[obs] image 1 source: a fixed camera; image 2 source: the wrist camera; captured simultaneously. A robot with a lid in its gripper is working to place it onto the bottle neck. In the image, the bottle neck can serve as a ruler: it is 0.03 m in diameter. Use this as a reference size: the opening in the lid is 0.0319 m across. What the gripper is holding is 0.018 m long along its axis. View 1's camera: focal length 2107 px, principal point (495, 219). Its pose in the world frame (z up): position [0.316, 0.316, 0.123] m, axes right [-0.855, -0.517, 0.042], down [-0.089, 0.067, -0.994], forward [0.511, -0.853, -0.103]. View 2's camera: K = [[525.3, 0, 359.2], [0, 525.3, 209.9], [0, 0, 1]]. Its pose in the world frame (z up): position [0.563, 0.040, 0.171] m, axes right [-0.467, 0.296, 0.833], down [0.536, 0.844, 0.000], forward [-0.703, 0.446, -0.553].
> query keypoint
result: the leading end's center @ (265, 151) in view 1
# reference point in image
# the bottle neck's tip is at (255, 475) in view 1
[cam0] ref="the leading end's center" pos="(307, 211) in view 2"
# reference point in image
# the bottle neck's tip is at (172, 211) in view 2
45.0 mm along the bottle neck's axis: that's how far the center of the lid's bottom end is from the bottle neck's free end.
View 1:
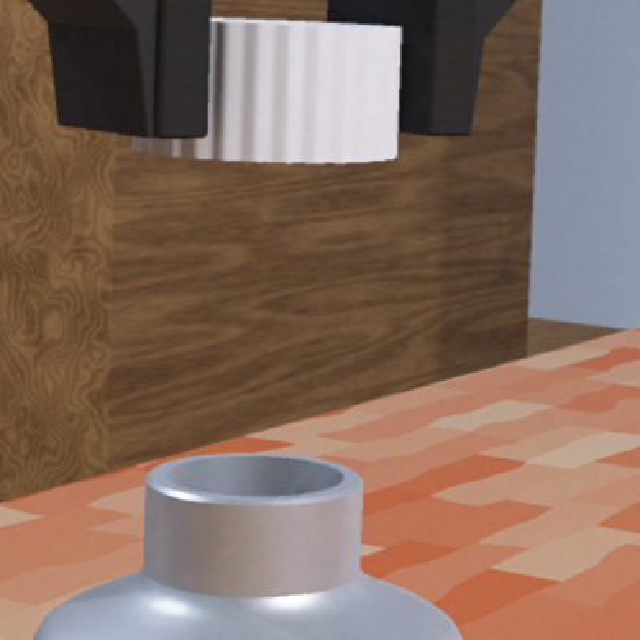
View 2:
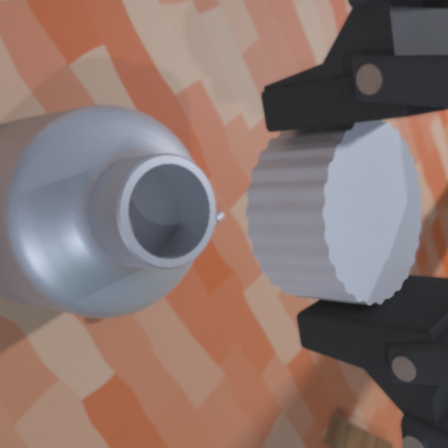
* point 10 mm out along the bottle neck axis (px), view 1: (257, 404)
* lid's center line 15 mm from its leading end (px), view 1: (269, 41)
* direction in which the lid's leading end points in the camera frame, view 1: [-0.04, 0.99, 0.10]
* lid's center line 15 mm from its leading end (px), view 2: (368, 211)
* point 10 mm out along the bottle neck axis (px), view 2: (197, 211)
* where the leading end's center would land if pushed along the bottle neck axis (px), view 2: (172, 211)
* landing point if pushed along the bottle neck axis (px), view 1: (255, 475)
